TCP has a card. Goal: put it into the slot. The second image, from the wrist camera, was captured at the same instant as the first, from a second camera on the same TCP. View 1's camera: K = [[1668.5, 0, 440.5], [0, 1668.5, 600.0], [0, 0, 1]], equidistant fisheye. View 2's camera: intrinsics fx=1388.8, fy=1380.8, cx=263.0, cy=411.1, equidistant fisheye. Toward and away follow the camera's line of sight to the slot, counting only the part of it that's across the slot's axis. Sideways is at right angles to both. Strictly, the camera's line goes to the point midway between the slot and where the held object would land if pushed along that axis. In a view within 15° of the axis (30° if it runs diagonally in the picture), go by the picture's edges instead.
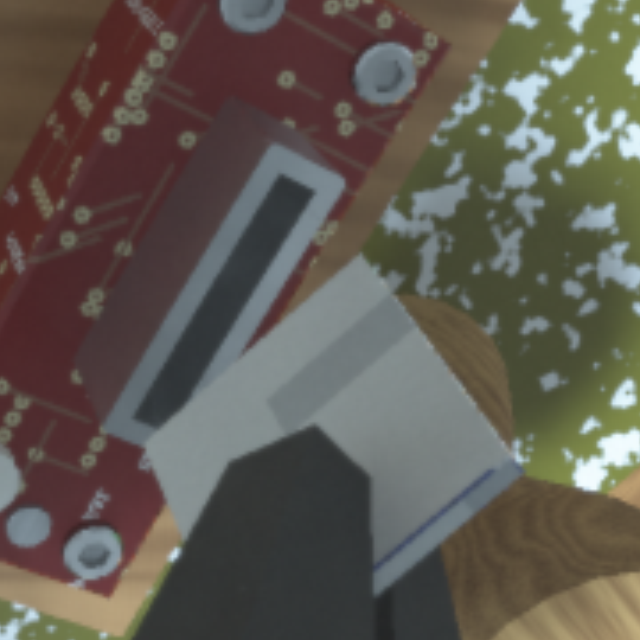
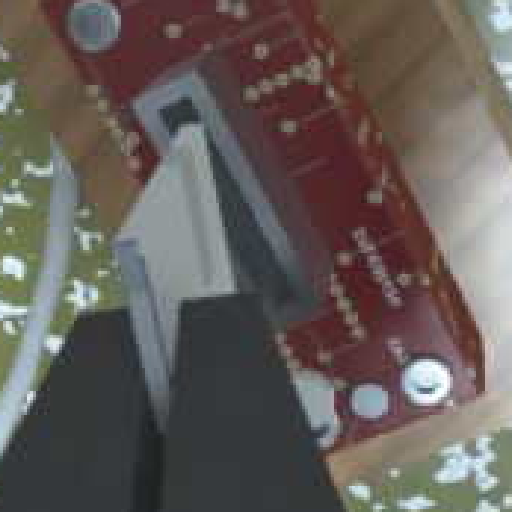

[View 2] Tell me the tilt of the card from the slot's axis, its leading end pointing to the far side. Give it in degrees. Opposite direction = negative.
-1

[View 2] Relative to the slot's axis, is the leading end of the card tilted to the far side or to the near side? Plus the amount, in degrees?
near side, 1°

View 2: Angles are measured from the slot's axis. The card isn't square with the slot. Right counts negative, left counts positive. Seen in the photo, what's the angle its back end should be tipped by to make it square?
2°

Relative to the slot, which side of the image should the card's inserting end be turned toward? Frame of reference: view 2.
Right

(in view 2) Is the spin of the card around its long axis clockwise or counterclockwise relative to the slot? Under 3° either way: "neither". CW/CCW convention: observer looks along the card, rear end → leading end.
clockwise

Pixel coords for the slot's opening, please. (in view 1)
(221, 306)

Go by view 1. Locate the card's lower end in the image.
(257, 355)

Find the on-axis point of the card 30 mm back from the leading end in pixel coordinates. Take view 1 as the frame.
(373, 561)

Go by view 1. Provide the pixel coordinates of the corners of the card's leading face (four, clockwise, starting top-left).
(142, 442), (359, 252), (374, 268), (158, 456)

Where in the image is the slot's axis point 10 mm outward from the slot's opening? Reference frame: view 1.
(254, 355)

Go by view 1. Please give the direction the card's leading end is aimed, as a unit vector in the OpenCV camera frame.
[-0.35, -0.59, 0.73]

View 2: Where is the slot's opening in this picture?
(229, 206)

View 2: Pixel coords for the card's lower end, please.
(214, 235)

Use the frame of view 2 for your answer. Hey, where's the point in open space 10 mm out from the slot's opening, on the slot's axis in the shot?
(213, 236)

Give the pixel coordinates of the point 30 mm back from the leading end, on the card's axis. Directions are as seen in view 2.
(161, 368)

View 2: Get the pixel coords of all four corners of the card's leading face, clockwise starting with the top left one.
(182, 124), (202, 122), (245, 339), (225, 341)

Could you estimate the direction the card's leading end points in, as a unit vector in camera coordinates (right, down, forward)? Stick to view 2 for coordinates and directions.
[0.11, -0.48, 0.87]

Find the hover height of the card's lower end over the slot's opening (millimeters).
10.1 mm

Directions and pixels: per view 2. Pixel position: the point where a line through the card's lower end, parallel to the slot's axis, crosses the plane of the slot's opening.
(230, 204)

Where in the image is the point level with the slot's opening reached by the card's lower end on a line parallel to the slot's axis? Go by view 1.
(224, 305)
